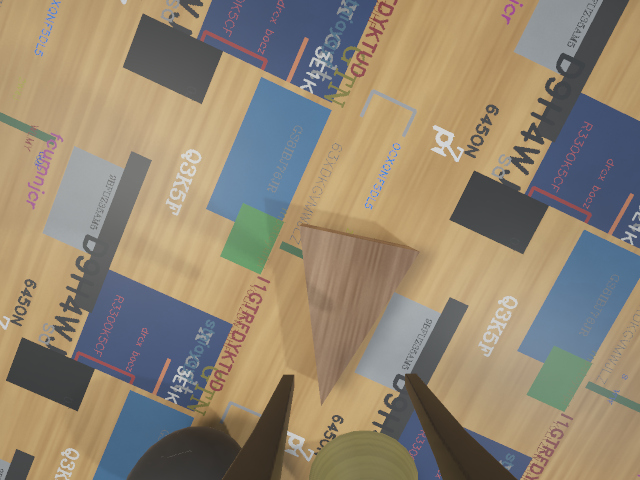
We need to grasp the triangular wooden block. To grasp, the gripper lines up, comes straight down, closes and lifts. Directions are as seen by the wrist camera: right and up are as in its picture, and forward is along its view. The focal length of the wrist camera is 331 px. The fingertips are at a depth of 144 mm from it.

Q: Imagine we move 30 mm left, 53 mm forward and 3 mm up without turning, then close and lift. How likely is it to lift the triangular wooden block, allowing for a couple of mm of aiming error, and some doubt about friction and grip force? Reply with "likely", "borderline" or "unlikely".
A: unlikely

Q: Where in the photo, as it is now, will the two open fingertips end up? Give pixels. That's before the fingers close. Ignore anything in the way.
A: [251, 337] and [331, 336]

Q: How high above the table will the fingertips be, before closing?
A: 9 mm
